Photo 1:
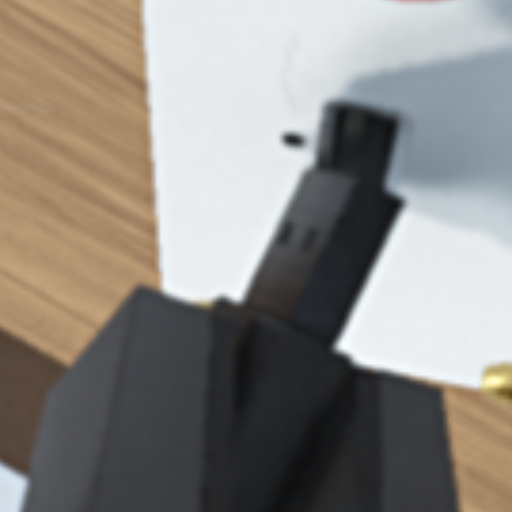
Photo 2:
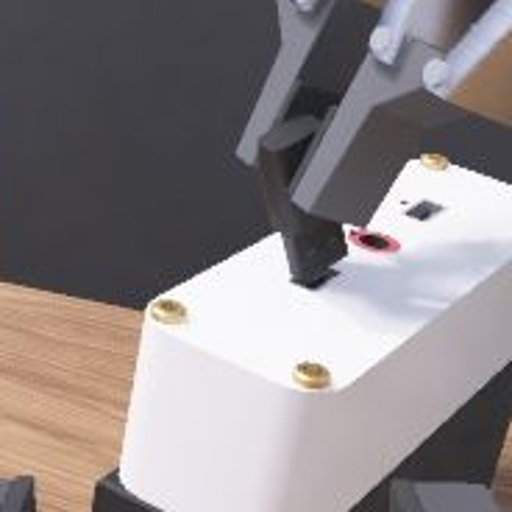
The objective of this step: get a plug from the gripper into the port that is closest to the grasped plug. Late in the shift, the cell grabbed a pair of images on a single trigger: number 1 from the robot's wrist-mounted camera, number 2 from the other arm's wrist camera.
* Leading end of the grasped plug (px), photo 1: (354, 182)
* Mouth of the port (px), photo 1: (360, 152)
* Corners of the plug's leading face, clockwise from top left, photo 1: (303, 164), (359, 173), (410, 200), (350, 189)
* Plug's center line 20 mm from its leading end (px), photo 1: (240, 419)
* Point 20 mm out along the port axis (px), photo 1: (309, 391)
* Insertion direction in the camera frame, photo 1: [0.19, -0.88, 0.43]
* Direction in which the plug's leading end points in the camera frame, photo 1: [0.43, -0.90, 0.07]
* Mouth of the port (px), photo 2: (317, 277)
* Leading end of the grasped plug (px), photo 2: (320, 265)
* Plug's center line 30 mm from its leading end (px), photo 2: (290, 137)
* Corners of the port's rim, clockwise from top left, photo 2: (291, 281), (320, 264), (341, 272), (313, 290)
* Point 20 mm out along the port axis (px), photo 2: (338, 185)
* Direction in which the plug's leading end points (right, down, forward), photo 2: [0.23, 0.76, 0.61]
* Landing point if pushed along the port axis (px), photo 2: (317, 277)
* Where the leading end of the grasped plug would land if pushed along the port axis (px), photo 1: (361, 152)

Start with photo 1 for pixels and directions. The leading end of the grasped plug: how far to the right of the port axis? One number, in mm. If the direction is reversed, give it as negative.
0.0

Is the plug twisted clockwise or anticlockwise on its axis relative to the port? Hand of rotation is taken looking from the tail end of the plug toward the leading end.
Clockwise

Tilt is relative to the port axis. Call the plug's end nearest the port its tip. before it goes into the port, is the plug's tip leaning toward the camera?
yes

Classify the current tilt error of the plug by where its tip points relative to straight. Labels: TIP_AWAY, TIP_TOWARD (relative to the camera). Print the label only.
TIP_TOWARD

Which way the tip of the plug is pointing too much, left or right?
It points too much to the right.

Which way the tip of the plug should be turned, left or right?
It should be turned to the left.
